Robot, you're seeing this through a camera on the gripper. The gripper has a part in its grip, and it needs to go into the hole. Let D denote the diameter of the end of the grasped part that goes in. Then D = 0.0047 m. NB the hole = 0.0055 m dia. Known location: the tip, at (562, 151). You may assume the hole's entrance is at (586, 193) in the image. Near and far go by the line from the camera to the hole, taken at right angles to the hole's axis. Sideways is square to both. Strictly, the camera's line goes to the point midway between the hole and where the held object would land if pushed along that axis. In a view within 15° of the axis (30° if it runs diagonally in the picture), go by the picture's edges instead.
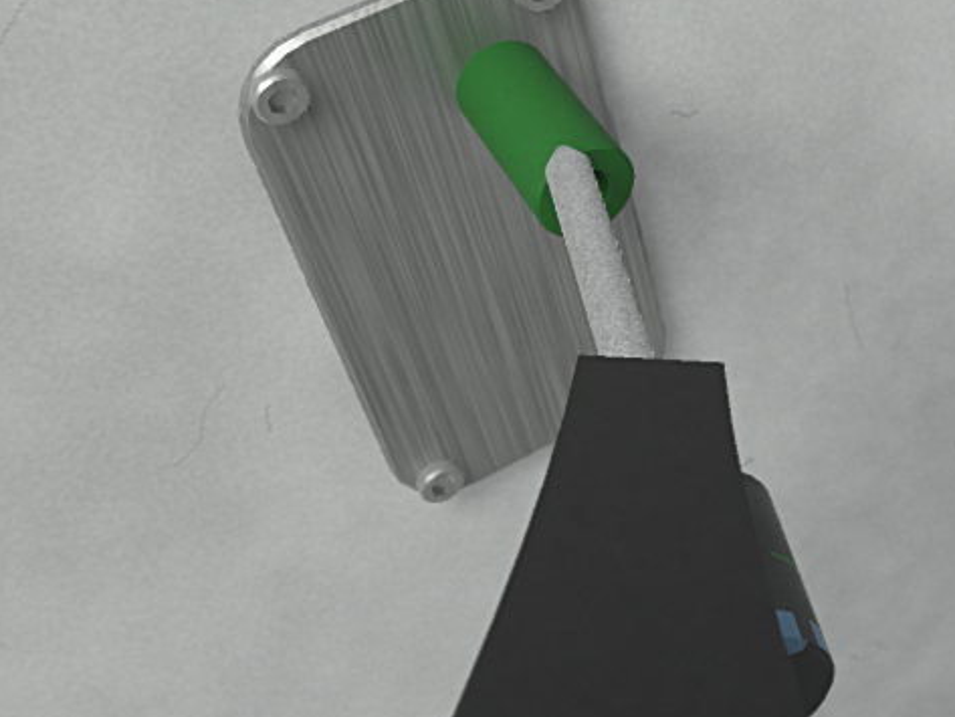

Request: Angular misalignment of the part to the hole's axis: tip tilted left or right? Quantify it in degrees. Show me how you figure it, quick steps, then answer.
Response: Tip at (562, 151)
20 mm back along its center line: (605, 286)
If it were straight, that would be at (649, 262)
The difference has a component of 49.7 px left
At about 10.74 px/mm, that's 49.7 / 10.74 = 4.6 mm
Its tail end leans asin(4.6 / 20) = 13° that way, so its tip points right
=> Right, 13°

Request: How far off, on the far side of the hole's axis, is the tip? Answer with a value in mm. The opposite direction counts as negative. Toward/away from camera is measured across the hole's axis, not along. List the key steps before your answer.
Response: Tip at (562, 151), hole at (586, 193)
Gap along the axis ≈ 1.3 mm
Pushed straight in, it lands at (557, 145)
Its miss has a component of 56.0 px towards the camera
Scale that way ≈ 6.99 px/mm
Offset = 56.0 / 6.99 = 8.0 mm
=> -8.0
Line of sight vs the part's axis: 42°
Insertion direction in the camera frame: [-0.45, -0.48, 0.75]
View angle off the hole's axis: 43°
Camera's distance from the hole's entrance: 16.1 cm
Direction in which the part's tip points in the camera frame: [-0.25, -0.59, 0.77]
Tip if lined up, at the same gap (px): (591, 199)
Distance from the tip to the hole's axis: 8.0 mm
